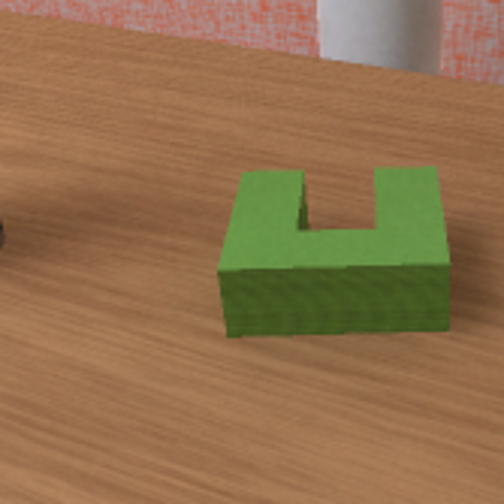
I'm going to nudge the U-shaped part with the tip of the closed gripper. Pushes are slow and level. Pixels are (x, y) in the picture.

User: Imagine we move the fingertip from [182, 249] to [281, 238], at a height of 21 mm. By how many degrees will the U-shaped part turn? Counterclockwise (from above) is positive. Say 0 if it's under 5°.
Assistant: 0

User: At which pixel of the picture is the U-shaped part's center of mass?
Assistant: [338, 251]

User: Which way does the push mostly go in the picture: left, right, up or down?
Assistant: right
